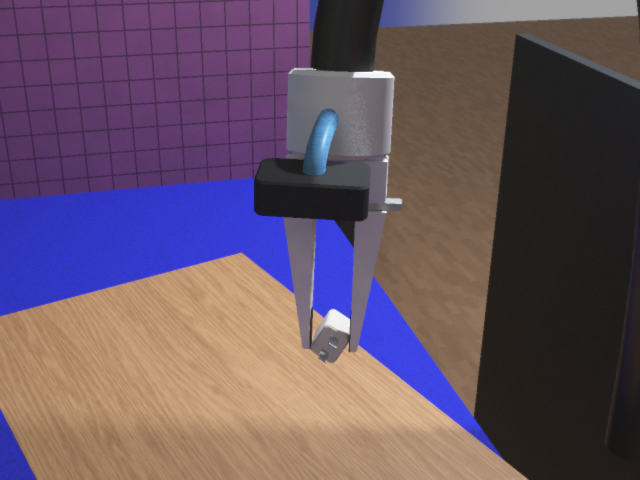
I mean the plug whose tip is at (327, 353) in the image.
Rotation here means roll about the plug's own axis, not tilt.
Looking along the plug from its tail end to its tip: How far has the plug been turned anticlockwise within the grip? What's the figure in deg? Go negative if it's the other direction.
+30.8
